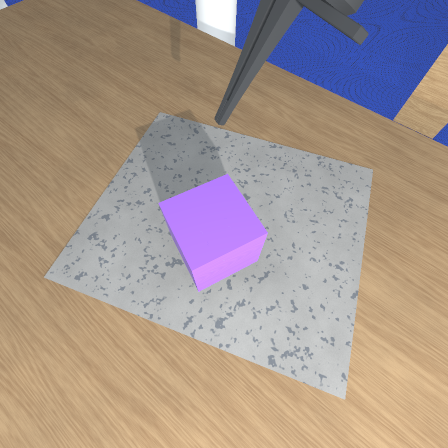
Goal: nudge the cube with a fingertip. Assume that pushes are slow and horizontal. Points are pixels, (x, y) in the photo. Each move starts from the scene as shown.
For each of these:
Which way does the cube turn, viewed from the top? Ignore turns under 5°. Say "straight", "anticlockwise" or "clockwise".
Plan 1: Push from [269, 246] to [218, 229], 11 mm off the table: anticlockwise
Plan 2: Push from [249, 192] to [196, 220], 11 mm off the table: anticlockwise
